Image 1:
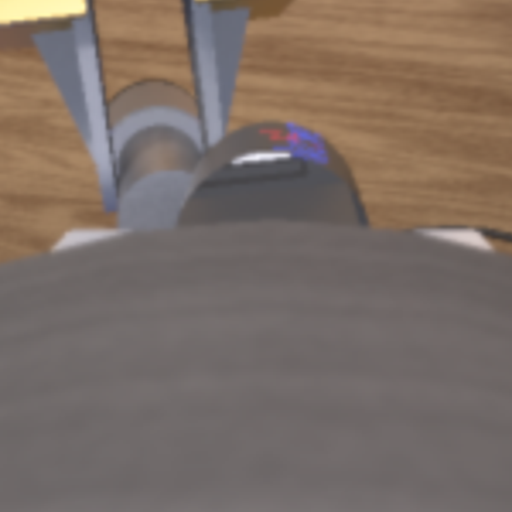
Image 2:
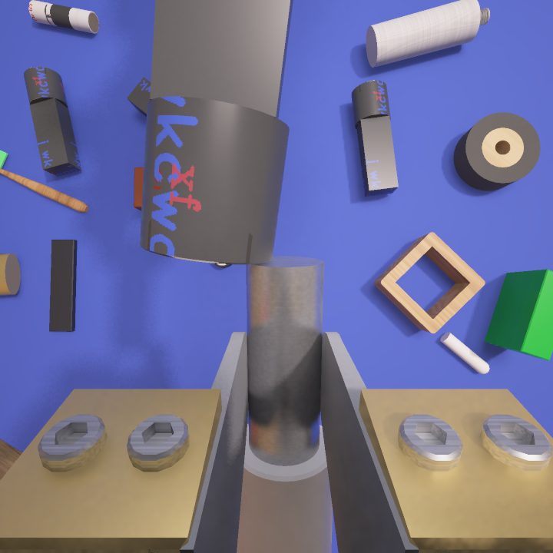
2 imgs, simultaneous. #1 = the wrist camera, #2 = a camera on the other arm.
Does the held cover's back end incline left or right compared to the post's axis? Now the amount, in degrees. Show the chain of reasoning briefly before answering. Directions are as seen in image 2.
Leading end at x=208, y=251
30 mm back along its center line: x=224, y=84
If it were straight, that would be at x=202, y=84
The difference has a component of 22.2 px right
At about 5.68 px/mm, that's 22.2 / 5.68 = 3.9 mm
Its back end leans asin(3.9 / 30) = 7° that way, so its leading end points left
So: Right, 7°

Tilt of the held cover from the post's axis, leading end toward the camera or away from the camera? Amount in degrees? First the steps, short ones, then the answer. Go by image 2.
Leading end at x=208, y=251
30 mm back along its center line: x=224, y=84
If it were straight, that would be at x=202, y=84
The difference has a component of 1.8 px toward the camera
At about 2.1 px/mm, that's 1.8 / 2.1 = 0.9 mm
Its back end leans asin(0.9 / 30) = 2° that way, so its leading end points away from the camera
So: Away, 2°

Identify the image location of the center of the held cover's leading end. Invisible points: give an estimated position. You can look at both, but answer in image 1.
x=272, y=206

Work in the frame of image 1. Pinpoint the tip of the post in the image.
x=170, y=221

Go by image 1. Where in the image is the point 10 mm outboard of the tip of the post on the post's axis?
x=174, y=239

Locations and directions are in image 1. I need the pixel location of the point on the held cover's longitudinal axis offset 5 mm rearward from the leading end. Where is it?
x=272, y=214

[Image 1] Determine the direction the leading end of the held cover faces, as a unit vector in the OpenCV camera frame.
[0.00, -0.20, 0.98]

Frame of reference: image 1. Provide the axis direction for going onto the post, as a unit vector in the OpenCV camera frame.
[-0.13, -0.20, 0.97]

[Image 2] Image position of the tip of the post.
x=284, y=261

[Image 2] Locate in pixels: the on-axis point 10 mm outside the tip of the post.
x=285, y=209

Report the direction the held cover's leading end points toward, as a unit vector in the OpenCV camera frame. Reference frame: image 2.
[-0.13, 0.97, 0.20]

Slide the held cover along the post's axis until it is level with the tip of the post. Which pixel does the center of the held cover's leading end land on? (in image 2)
x=209, y=261

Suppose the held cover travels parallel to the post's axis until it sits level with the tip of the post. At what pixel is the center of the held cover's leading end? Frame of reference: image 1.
x=271, y=203
